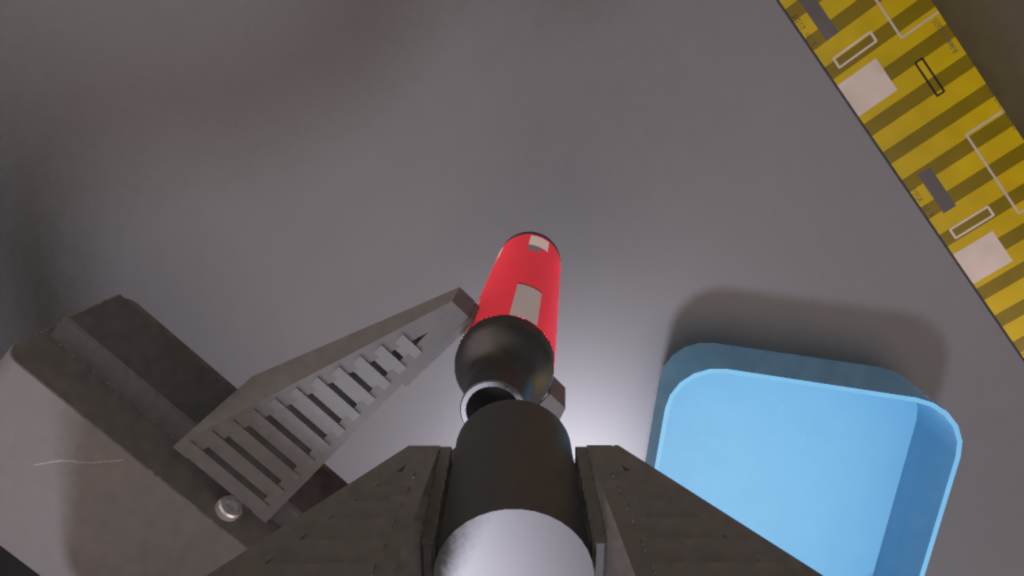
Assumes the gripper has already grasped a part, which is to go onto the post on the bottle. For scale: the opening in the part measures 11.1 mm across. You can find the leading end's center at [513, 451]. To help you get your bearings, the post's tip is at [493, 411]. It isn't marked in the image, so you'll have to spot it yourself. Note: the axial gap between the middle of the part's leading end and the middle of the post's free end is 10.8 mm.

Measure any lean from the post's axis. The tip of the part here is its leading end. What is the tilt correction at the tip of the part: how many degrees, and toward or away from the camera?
3° toward the camera
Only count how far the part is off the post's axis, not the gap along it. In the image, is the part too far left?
No
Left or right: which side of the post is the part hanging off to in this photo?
right
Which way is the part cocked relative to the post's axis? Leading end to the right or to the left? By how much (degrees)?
5° left
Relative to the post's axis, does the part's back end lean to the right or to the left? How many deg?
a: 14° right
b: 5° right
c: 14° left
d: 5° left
b
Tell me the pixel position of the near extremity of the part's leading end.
[524, 399]
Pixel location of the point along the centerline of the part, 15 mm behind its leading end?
[513, 519]
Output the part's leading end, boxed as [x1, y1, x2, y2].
[455, 398, 570, 502]
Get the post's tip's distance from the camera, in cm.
9.8 cm
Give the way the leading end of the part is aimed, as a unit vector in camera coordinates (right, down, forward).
[0.00, -0.26, 0.97]
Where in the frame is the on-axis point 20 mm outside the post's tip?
[474, 490]
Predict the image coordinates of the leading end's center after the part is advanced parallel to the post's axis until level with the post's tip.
[519, 413]
